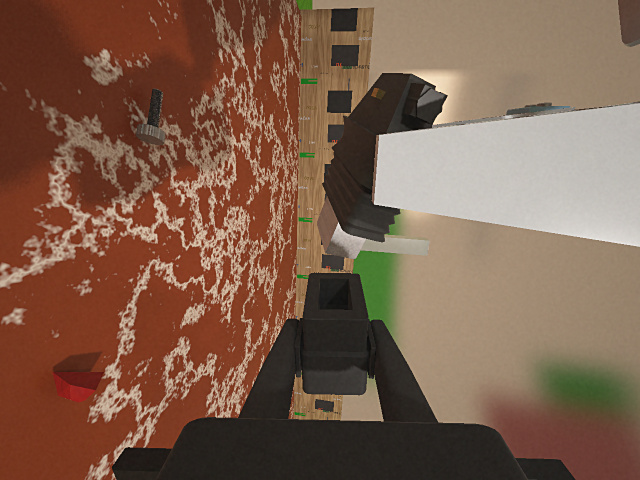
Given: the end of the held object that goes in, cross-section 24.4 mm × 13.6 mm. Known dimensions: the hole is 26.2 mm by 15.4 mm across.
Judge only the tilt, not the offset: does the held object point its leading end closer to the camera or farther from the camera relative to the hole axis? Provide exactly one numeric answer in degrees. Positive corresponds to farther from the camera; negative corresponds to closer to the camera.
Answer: 7
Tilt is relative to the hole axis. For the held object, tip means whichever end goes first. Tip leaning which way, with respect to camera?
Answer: Away from the camera.
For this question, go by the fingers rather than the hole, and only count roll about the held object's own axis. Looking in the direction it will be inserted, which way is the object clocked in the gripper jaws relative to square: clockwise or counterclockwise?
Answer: Counterclockwise
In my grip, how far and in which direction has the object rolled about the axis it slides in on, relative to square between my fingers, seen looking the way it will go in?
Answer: 14° counterclockwise
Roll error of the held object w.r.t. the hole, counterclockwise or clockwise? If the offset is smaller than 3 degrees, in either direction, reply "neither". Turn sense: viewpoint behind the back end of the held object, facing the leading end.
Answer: counterclockwise
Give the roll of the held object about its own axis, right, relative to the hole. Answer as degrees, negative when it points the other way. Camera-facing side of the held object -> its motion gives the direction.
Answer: 13
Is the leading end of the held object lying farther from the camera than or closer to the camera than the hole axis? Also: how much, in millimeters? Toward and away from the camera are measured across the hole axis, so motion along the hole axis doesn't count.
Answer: 1 mm closer
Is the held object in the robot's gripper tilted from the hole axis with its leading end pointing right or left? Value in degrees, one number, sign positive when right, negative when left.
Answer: -21
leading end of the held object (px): (334, 240)
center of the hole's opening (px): (334, 292)
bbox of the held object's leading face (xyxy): [316, 224, 353, 259]
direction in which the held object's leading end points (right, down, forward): [-0.34, 0.81, 0.47]
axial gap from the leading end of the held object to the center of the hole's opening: 28 mm
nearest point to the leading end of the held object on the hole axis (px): (335, 240)
